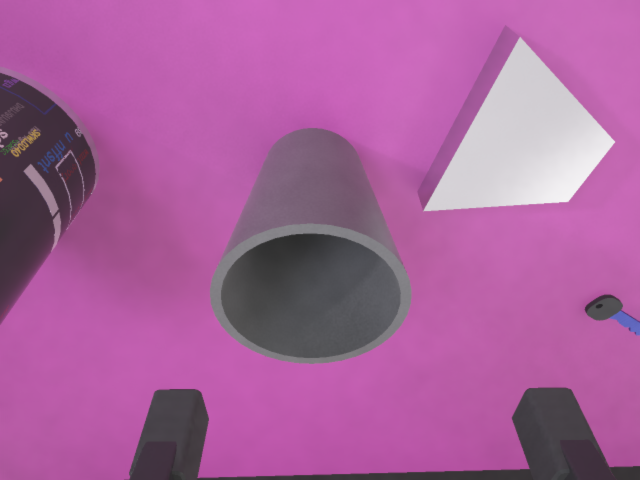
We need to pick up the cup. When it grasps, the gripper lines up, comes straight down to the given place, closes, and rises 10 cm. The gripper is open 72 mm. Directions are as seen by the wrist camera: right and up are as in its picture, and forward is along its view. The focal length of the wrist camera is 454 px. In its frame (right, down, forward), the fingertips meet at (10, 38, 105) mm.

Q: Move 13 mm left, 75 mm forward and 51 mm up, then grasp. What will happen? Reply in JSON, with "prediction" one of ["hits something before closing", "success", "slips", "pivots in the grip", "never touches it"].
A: {"prediction": "success"}
